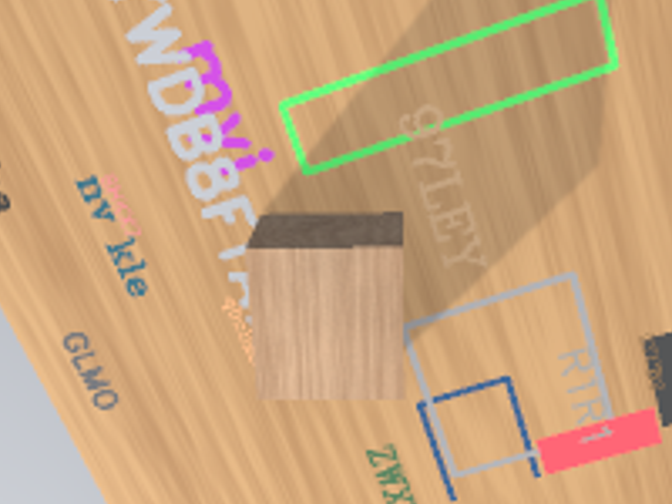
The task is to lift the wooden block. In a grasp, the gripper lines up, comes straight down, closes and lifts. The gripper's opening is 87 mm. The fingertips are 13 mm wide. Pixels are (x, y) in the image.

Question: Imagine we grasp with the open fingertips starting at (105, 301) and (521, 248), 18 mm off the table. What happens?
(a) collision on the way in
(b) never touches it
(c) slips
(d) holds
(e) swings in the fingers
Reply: d
